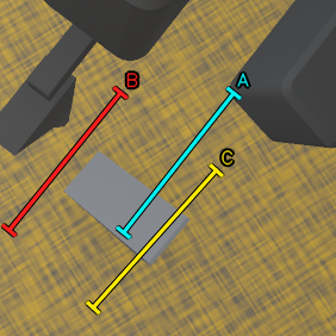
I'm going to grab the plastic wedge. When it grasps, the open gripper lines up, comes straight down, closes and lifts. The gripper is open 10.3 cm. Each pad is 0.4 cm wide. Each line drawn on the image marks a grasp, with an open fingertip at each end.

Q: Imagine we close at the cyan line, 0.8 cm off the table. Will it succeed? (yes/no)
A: no
